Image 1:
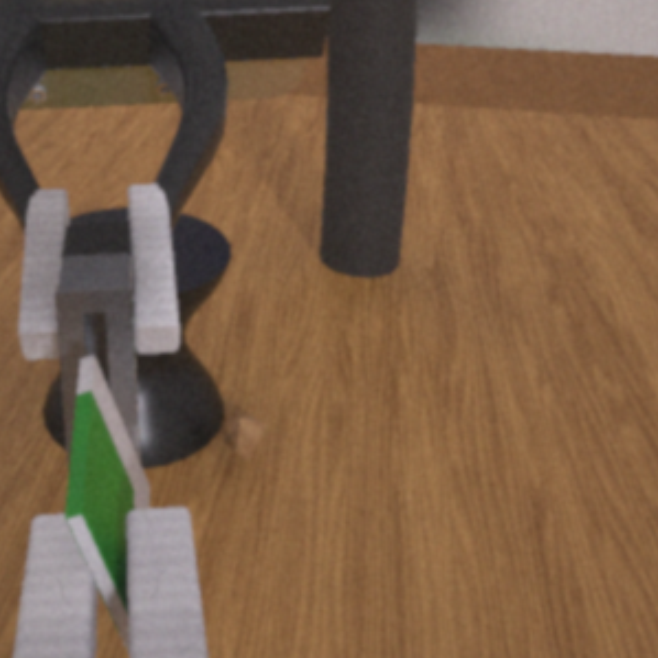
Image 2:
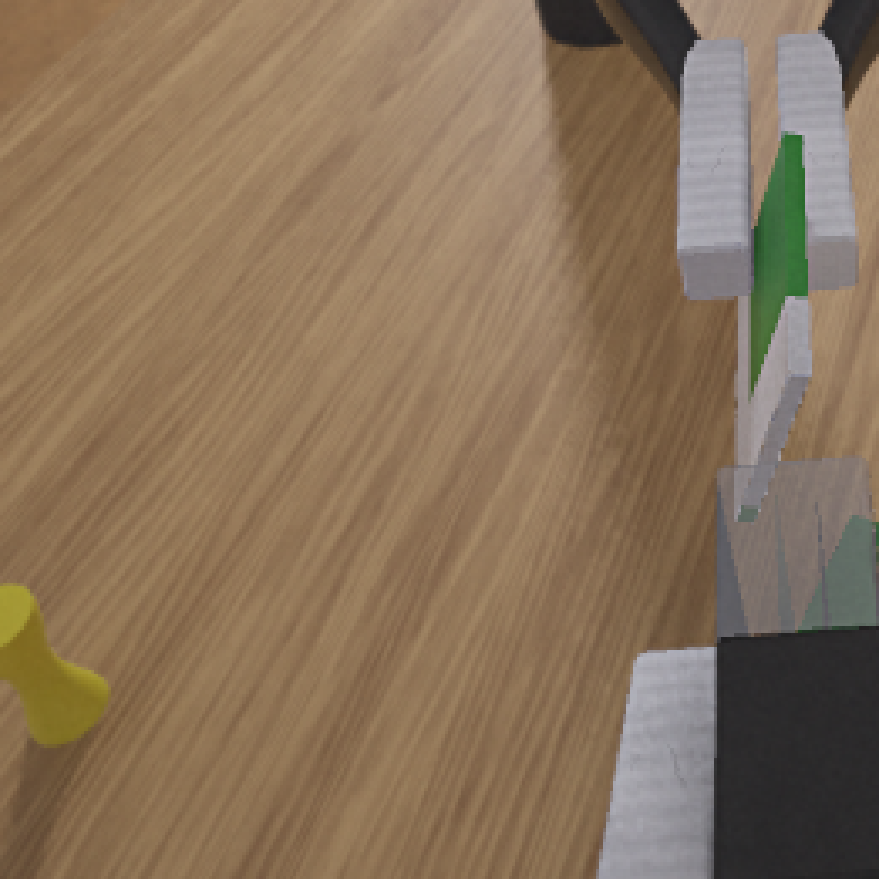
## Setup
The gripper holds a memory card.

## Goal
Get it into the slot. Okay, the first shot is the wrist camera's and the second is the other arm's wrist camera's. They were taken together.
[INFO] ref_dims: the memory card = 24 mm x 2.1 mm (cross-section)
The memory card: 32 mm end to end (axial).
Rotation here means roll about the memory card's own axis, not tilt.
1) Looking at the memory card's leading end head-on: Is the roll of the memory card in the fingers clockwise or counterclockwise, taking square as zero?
clockwise

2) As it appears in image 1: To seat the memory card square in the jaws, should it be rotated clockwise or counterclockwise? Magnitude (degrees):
clockwise, 17.0 degrees

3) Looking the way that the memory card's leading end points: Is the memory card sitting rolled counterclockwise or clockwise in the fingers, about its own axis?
counterclockwise

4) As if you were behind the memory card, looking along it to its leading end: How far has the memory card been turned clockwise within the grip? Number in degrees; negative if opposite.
-17.0

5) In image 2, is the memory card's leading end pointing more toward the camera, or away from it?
toward

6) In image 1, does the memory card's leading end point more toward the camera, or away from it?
away
